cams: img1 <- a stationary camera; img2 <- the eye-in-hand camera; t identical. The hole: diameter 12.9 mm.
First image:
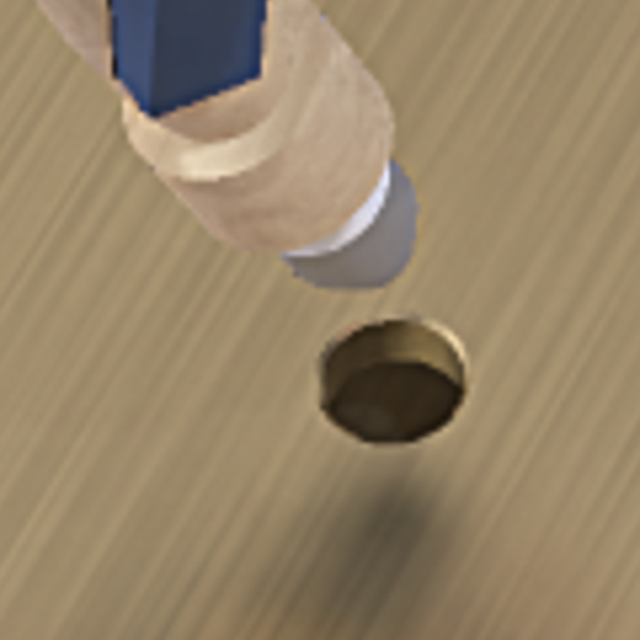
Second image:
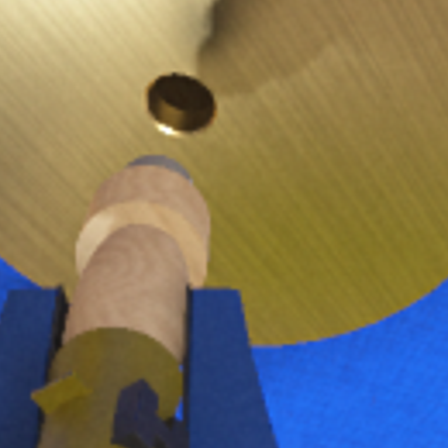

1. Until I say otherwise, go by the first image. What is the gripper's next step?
Swing the held item's rear end 19° right, pivoting on its leading end. Then guide it straight in.
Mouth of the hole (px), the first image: (392, 378)
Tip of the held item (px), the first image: (373, 251)
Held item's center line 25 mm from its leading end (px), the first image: (251, 108)
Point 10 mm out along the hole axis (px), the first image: (383, 317)
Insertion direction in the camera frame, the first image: [0.05, 0.44, 0.90]
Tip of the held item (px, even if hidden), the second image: (158, 178)
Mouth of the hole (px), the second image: (179, 106)
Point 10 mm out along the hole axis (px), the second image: (170, 139)
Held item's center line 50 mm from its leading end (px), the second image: (126, 339)
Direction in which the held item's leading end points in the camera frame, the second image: [0.00, -0.55, 0.83]
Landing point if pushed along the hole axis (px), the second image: (179, 105)
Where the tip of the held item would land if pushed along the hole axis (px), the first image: (391, 378)
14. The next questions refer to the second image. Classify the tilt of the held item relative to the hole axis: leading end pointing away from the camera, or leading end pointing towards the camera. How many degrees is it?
Away, 19°
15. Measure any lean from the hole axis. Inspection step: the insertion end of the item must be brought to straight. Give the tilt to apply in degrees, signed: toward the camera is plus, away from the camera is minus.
19°
